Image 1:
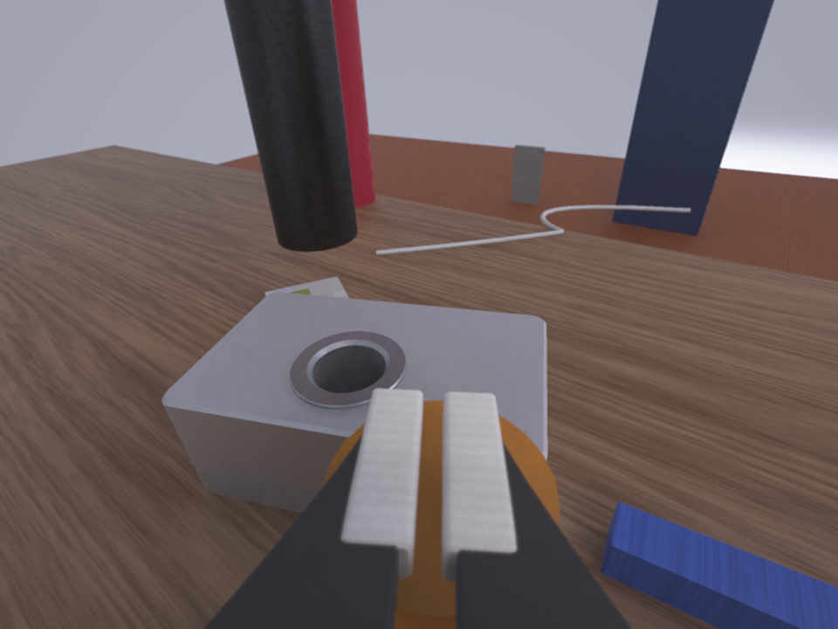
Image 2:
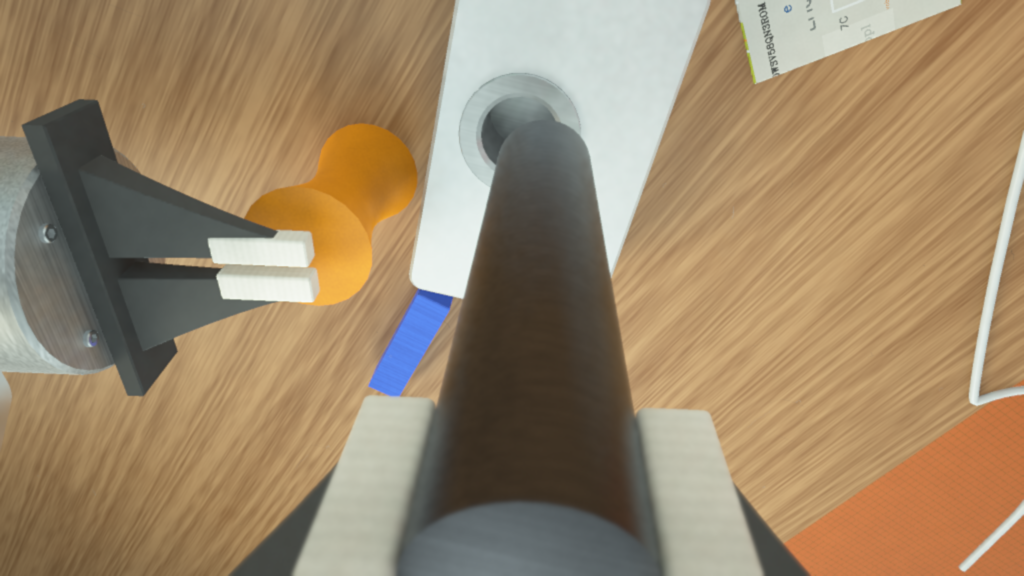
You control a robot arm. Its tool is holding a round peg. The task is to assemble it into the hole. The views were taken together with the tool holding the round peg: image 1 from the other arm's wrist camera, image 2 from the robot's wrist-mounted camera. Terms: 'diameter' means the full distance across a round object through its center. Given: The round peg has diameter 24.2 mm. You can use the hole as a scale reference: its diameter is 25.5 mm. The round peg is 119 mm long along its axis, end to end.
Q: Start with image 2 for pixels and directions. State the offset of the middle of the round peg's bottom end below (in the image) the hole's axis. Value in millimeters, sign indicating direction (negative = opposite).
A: -5
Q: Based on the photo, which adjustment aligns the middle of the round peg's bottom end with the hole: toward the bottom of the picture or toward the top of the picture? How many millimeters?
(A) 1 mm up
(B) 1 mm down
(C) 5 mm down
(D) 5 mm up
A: C
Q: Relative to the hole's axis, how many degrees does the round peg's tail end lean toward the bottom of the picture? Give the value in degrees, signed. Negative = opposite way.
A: 1
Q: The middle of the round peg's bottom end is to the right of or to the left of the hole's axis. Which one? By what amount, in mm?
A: 8 mm right
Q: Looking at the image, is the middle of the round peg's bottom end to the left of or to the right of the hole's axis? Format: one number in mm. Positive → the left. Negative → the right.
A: -8
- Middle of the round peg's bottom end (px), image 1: [318, 235]
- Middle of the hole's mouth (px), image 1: [348, 364]
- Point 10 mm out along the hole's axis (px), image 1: [344, 340]
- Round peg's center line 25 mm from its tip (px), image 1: [304, 149]
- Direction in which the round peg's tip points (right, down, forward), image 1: [0.03, 0.84, 0.53]
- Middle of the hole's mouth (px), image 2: [519, 137]
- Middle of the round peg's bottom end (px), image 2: [543, 166]
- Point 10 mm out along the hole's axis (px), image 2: [517, 146]
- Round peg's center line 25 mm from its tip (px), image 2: [542, 203]
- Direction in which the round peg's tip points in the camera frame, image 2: [0.06, -0.50, 0.87]
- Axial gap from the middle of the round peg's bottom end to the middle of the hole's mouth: 44 mm
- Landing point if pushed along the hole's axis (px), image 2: [545, 123]
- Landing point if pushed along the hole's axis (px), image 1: [338, 349]
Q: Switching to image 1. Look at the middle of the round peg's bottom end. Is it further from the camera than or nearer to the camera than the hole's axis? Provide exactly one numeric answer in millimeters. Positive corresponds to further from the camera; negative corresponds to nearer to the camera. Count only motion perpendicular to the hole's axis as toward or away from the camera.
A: 9
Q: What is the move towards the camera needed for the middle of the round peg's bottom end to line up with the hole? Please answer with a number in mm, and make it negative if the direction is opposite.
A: 9
